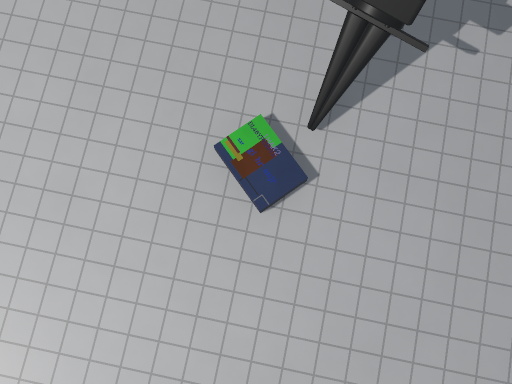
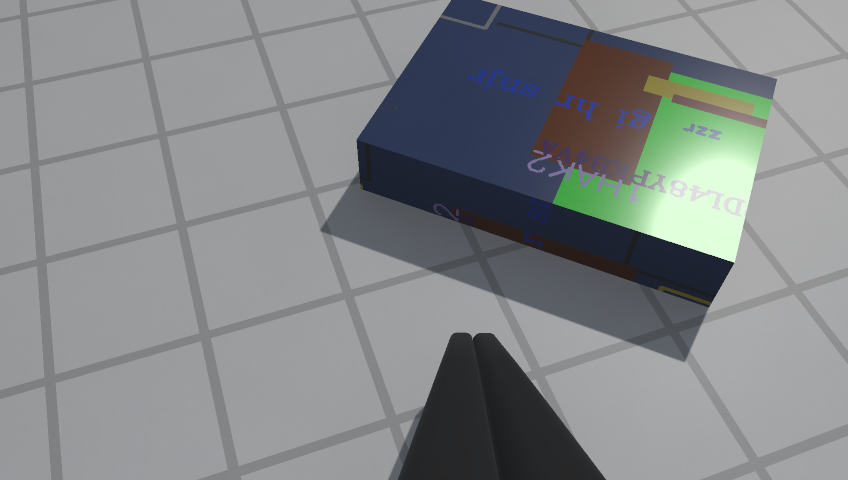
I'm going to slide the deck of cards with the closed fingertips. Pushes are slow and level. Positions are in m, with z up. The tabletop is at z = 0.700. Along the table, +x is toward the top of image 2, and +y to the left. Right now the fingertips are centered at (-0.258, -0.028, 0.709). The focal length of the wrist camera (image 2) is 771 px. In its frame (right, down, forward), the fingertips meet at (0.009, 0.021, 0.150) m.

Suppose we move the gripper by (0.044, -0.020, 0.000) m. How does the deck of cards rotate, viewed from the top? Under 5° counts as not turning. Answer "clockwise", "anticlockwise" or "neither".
neither

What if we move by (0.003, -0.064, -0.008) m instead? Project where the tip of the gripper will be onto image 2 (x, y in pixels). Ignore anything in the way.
(779, 359)
